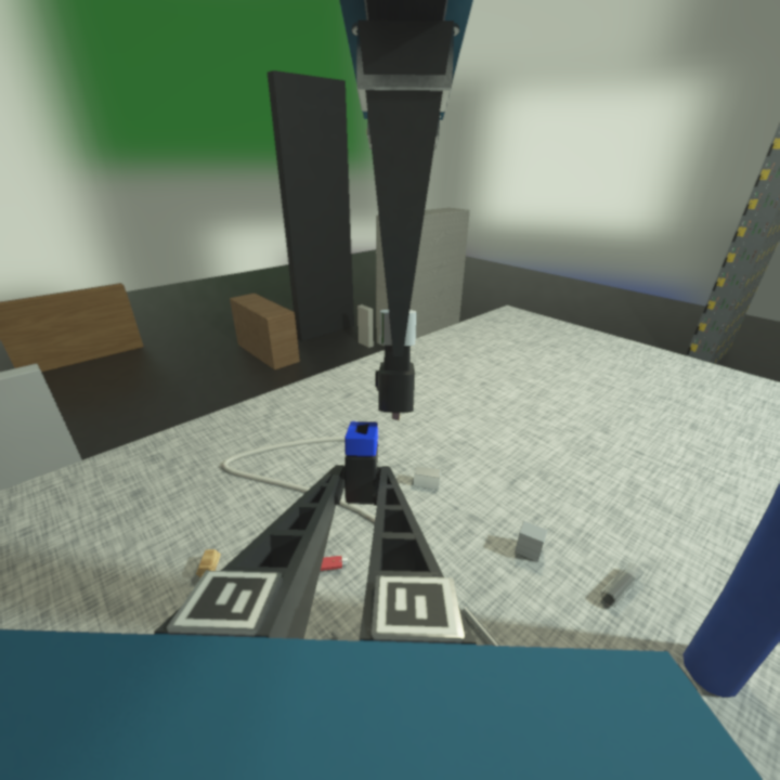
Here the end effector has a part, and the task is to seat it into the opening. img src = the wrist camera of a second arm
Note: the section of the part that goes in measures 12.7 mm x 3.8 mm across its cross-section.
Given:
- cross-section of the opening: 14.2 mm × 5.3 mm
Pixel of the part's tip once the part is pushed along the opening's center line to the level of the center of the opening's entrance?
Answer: (395, 418)

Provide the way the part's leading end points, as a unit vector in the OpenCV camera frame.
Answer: [-0.02, 0.97, 0.26]

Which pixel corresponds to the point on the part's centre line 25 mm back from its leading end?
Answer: (397, 362)

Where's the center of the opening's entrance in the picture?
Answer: (362, 428)

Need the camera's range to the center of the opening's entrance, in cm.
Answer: 17.3 cm

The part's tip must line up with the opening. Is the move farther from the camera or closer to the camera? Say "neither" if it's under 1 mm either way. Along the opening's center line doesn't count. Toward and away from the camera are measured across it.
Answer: closer

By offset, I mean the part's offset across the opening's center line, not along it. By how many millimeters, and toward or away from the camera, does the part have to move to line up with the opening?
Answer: 14.4 mm toward the camera.

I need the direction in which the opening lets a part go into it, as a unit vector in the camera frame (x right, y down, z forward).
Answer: [-0.02, 0.97, 0.24]
